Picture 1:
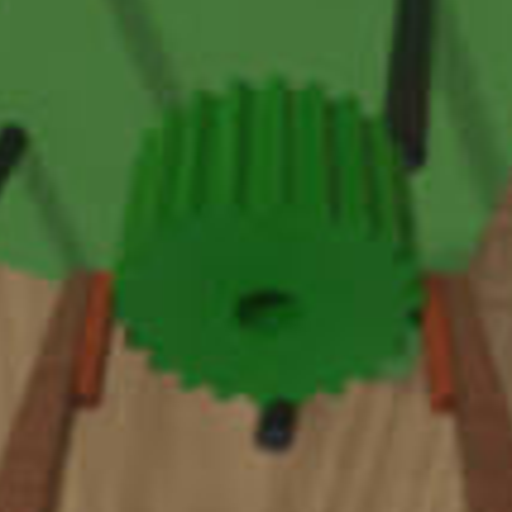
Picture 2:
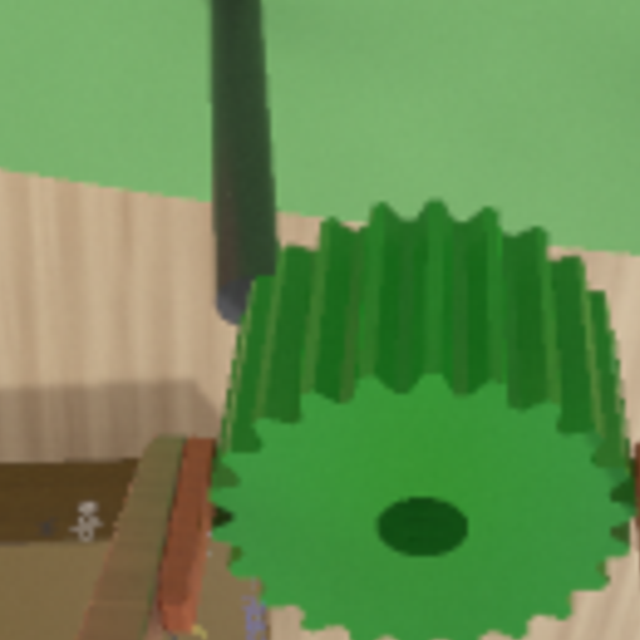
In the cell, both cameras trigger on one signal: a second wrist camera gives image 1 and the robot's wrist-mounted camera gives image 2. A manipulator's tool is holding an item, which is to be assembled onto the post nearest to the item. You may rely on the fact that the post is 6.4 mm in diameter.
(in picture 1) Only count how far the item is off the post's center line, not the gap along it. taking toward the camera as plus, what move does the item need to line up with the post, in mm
+1.7 mm

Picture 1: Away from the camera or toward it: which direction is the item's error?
Away from the camera.

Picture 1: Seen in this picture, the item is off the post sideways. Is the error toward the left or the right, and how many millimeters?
Toward the left, 15.2 mm

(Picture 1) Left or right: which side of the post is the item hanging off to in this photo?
left

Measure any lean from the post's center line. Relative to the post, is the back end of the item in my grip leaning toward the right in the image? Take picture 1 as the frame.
Yes
